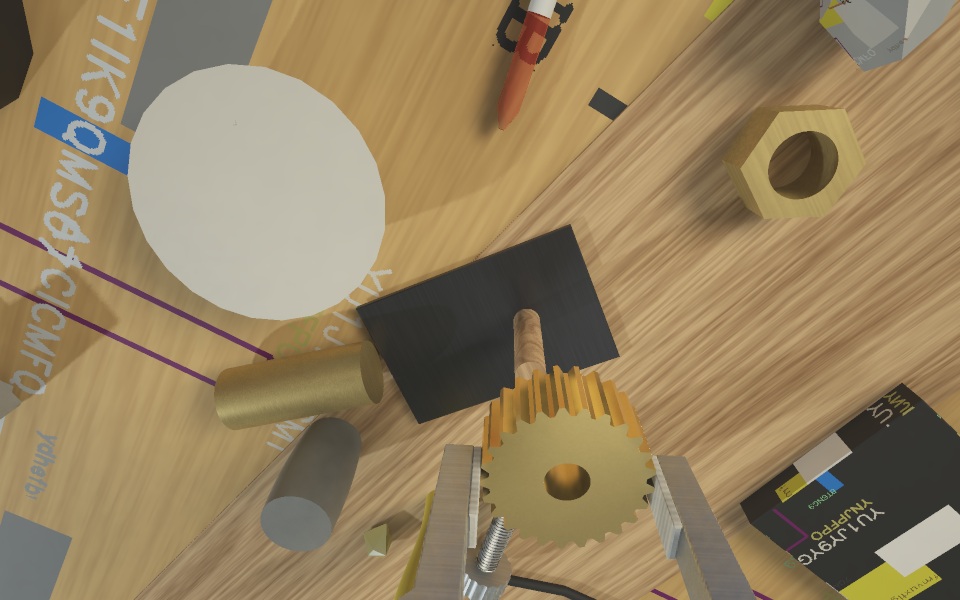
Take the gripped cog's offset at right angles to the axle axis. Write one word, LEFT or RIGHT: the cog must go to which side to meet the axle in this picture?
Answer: LEFT

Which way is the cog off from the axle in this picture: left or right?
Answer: right

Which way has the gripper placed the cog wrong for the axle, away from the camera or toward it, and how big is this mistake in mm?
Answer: Away from the camera, 1.3 mm.

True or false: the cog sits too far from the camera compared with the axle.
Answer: True

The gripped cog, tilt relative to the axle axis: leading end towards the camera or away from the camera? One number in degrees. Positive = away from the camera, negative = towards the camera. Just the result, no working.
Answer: 0
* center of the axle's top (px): (530, 375)
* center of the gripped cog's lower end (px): (560, 433)
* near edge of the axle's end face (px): (529, 361)
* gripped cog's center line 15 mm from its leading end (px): (564, 465)
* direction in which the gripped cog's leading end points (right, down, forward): [0.04, -0.39, 0.92]
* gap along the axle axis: 34.3 mm
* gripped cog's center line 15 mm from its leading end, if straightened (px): (564, 465)
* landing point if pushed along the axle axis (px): (552, 376)
